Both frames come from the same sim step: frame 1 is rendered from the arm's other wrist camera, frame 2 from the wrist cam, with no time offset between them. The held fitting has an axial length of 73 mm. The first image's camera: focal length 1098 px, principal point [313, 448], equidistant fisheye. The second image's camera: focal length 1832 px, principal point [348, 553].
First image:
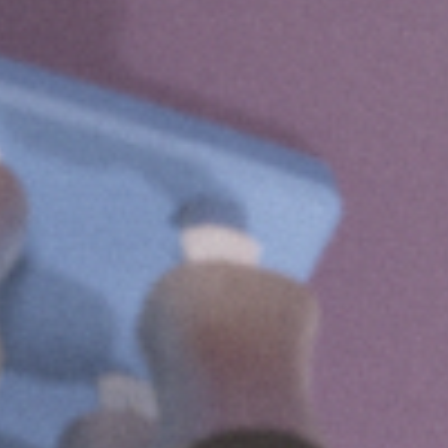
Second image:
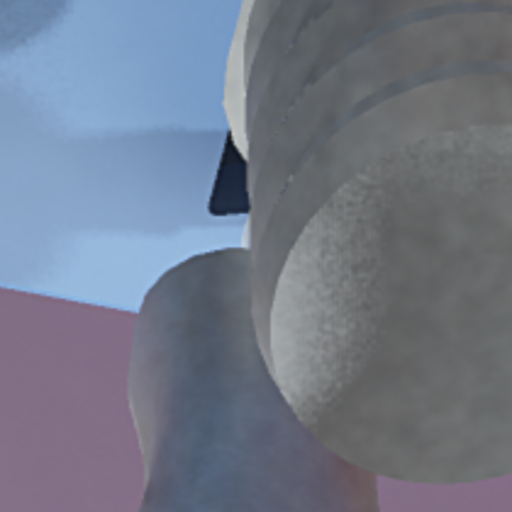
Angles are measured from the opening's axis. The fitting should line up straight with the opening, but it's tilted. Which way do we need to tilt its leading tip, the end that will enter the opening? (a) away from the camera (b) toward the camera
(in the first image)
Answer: a
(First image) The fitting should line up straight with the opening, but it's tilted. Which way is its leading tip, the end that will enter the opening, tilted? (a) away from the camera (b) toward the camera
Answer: b
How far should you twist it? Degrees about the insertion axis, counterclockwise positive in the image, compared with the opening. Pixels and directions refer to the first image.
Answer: -5
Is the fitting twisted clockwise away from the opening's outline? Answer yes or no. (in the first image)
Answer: No
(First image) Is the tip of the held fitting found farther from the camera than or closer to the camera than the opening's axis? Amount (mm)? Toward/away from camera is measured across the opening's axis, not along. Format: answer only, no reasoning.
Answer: closer, 2 mm
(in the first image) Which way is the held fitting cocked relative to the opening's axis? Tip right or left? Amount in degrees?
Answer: left, 1°
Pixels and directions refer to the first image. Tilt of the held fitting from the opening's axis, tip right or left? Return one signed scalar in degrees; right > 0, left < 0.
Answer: -1
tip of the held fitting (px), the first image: [217, 209]
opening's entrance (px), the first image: [206, 221]
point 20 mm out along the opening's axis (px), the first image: [208, 310]
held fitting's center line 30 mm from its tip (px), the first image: [229, 364]
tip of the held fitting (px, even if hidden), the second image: [278, 184]
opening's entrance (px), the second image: [247, 168]
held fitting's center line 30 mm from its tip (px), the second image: [262, 432]
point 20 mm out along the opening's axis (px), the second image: [253, 317]
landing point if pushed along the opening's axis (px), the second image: [277, 181]
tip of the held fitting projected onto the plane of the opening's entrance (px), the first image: [217, 207]
